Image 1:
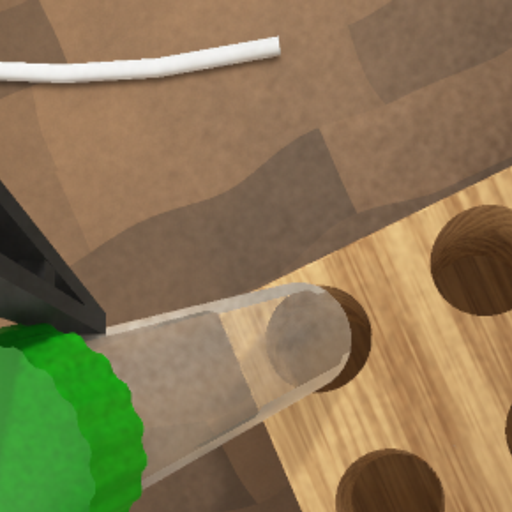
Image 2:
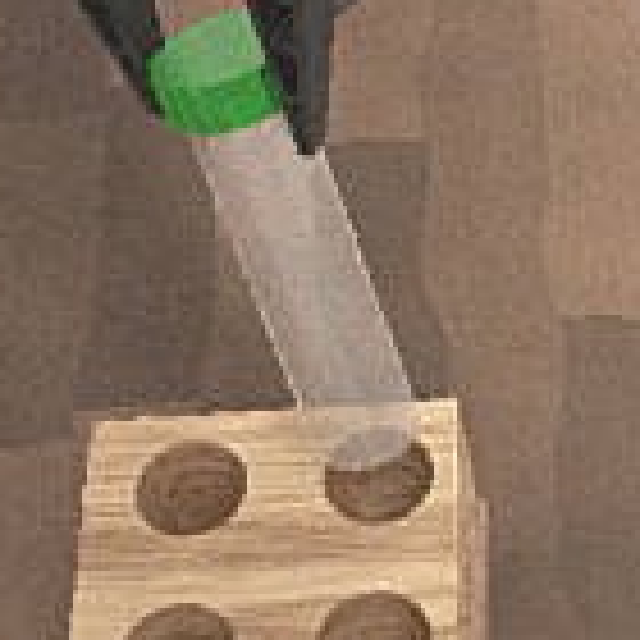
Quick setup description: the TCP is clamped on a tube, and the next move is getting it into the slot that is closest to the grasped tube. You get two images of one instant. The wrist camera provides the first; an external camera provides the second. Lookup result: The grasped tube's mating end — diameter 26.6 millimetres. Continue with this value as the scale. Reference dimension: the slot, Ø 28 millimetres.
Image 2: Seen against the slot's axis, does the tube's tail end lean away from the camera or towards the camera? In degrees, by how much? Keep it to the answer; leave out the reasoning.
21° away
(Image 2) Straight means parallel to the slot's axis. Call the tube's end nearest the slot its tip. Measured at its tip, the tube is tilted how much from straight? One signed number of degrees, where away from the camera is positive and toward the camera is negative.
-21°
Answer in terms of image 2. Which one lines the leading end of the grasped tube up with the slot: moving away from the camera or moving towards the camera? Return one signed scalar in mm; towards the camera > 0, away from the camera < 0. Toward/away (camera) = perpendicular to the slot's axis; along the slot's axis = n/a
+2.9
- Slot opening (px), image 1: (318,339)
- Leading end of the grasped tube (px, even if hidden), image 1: (301,336)
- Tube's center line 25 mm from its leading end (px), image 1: (259,353)
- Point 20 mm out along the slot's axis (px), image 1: (307,325)
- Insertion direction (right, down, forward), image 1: [0.19, 0.00, 0.98]
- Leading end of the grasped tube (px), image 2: (370,438)
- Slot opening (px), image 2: (378,476)
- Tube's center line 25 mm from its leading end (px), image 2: (339,358)
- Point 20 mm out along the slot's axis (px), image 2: (366,432)
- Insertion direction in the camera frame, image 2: [0.03, 0.59, 0.81]
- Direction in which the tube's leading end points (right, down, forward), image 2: [0.22, 0.80, 0.55]
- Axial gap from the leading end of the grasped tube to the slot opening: 12.7 mm
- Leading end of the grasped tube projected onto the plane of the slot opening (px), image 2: (377,466)
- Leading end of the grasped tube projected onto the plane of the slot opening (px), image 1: (308,344)
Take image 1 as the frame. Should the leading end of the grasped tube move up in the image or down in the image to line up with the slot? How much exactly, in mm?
1.4 mm up
